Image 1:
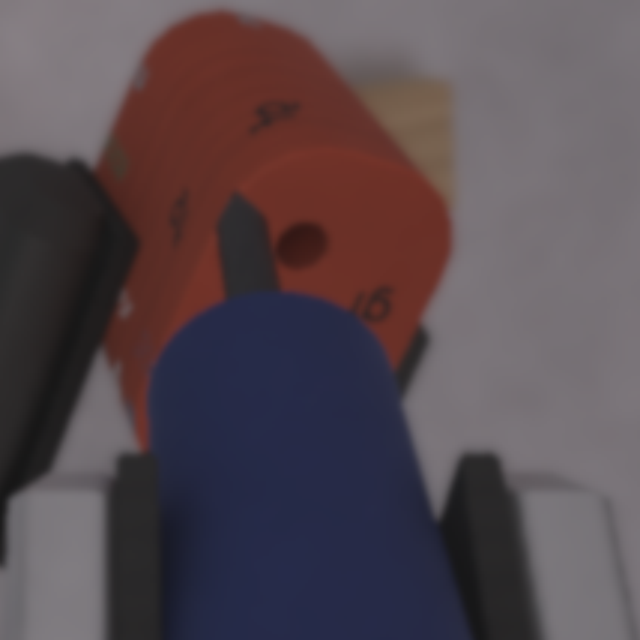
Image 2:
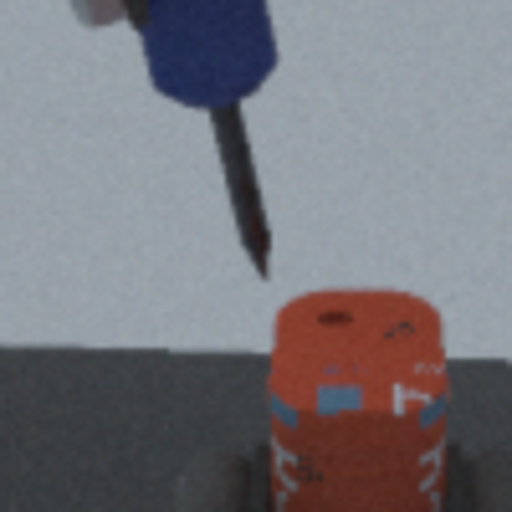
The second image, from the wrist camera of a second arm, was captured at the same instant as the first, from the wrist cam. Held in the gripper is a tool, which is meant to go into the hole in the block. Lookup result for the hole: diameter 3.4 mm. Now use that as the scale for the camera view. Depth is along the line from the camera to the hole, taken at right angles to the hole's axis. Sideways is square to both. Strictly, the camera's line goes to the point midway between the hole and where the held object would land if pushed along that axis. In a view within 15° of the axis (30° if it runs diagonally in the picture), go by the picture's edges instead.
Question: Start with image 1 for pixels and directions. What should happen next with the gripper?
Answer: Tilt the tool's rear end 9° to the right and 6° further from the camera, pivoting on its tip. Move the tool 1.7 mm to the right and 7.4 mm further from the camera. Then guide it straight in.
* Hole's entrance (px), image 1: (302, 247)
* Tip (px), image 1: (236, 194)
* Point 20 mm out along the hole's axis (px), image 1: (414, 422)
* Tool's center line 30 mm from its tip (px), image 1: (286, 493)
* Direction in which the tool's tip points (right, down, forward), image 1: [0.00, -0.46, 0.89]
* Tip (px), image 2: (265, 280)
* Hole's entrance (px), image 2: (335, 317)
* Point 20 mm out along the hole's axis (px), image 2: (333, 123)
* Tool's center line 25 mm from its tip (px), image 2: (209, 44)
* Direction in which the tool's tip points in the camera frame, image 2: [0.18, 0.83, 0.53]
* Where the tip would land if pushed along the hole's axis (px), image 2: (266, 303)
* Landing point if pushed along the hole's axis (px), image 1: (225, 175)
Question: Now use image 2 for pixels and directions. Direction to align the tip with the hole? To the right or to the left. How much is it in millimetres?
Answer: Right, 6.8 mm
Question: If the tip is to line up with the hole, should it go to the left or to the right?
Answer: Right
